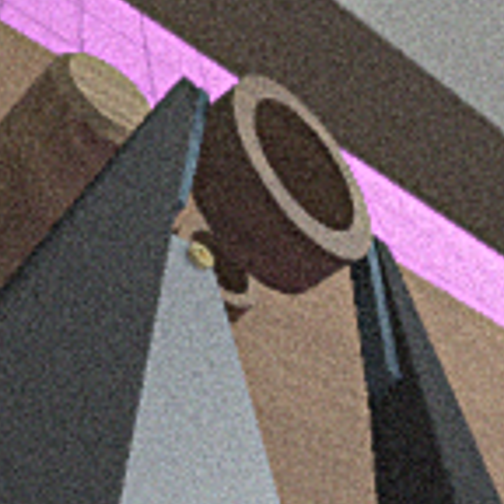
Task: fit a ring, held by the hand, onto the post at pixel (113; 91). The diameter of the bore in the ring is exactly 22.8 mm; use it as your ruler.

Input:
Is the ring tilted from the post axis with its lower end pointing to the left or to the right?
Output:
Left
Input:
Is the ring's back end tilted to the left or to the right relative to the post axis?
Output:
Right
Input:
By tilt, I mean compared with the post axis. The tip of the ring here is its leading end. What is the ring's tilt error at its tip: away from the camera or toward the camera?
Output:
The tip is off by 6° away from the camera.
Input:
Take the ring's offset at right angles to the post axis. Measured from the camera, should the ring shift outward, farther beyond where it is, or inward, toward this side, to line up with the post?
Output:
Outward
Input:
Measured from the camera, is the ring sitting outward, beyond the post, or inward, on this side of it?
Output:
Inward
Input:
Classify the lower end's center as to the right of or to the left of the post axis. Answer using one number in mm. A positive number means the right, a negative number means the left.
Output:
+27.8
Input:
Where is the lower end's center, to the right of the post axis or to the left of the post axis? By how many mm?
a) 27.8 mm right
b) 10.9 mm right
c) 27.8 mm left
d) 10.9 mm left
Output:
a
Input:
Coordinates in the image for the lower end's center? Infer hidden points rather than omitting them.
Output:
[250, 199]
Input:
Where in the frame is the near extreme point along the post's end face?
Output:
[92, 104]
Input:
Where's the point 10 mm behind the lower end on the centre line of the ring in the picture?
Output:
[300, 165]
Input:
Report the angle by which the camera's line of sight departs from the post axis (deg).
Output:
66°
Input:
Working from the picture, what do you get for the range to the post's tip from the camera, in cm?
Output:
13.9 cm
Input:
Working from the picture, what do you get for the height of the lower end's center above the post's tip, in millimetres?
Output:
6.4 mm
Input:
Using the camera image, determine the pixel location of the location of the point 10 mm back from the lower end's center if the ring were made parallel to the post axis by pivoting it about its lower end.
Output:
[294, 155]
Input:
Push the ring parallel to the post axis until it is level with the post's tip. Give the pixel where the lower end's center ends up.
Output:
[223, 227]
